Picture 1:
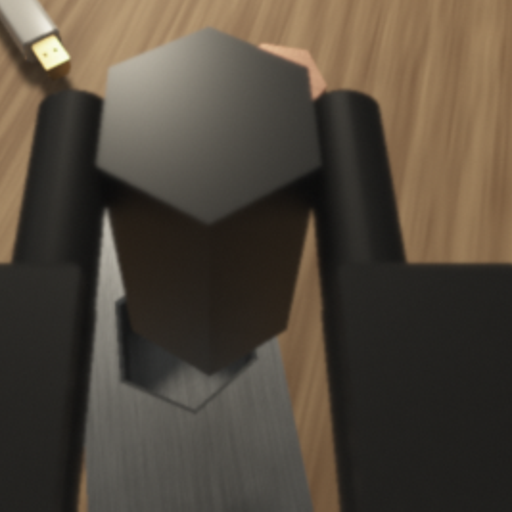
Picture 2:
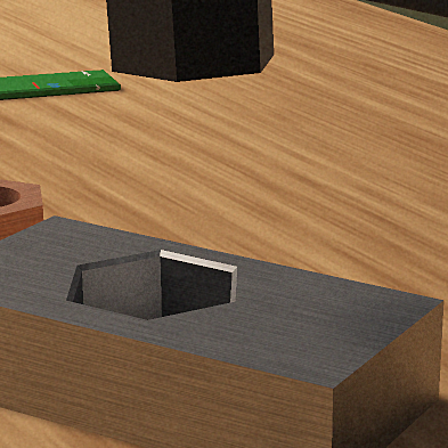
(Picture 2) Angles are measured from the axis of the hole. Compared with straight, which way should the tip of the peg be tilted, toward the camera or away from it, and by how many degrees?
Away from the camera, 2°

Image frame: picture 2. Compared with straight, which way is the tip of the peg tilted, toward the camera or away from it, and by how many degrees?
Toward the camera, 2°

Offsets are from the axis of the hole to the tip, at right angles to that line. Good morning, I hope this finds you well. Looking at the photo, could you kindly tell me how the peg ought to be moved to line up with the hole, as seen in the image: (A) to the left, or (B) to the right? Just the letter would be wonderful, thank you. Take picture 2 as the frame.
A

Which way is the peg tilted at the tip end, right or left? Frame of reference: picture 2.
Right

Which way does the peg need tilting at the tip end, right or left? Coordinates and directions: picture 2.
Left

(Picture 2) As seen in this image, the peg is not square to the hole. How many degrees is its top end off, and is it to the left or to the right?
3 degrees, to the left
